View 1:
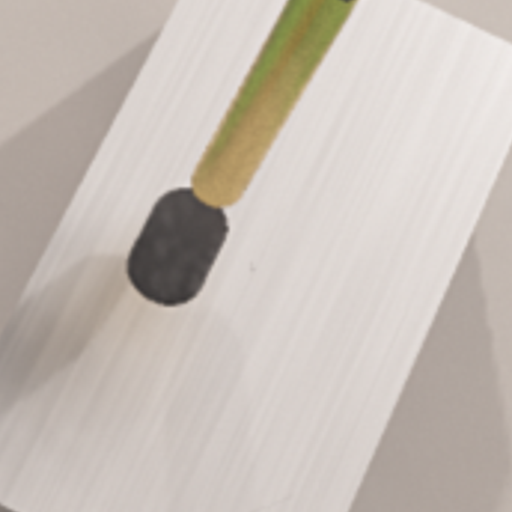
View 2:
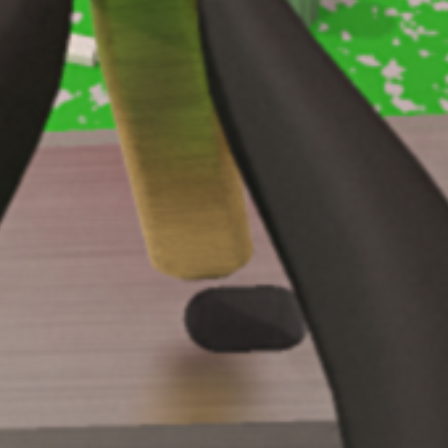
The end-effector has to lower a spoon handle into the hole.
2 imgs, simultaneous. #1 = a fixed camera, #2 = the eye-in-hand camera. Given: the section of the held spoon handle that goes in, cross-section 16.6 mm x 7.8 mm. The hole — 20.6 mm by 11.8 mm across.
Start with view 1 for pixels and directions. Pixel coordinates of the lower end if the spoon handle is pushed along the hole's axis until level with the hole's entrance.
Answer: (197, 214)
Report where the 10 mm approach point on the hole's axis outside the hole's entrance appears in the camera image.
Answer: (195, 217)
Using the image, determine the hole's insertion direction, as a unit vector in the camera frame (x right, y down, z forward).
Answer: [-0.05, 0.43, 0.90]
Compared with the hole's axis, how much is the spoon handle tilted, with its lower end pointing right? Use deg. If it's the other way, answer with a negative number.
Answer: -2
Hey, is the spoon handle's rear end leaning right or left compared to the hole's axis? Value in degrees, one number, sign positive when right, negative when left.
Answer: 2
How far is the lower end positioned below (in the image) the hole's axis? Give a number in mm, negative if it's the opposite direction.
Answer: -5.3
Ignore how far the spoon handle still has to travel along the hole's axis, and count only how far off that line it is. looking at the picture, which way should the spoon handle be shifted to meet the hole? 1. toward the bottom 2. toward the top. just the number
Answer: 1
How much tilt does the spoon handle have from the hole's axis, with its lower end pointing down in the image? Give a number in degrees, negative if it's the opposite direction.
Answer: 5
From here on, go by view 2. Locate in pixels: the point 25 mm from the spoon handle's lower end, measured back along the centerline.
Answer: (181, 160)
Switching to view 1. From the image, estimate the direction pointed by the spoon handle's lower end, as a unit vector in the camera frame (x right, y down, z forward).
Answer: [-0.09, 0.51, 0.86]
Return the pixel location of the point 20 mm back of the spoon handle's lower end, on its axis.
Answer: (263, 101)
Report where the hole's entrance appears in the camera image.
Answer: (177, 246)
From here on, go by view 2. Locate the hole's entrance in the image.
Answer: (246, 318)
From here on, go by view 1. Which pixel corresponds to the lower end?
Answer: (220, 176)
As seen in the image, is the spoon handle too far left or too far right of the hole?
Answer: Too far right
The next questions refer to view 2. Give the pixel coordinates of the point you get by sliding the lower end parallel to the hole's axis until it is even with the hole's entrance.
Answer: (207, 316)
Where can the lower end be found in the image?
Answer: (204, 266)
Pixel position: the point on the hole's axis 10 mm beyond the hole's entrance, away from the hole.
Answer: (245, 279)
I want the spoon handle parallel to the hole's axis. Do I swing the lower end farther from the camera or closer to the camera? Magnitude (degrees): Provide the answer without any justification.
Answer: 1° closer
